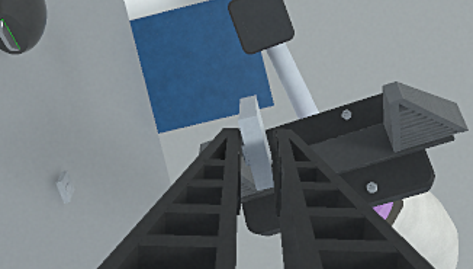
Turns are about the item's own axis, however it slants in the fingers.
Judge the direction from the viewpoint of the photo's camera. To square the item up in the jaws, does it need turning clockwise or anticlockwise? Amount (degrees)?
15° clockwise
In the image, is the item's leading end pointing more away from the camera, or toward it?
Away
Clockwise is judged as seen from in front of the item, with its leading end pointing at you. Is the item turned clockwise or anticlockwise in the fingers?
Clockwise
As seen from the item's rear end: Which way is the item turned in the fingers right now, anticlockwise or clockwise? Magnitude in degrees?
15° anticlockwise
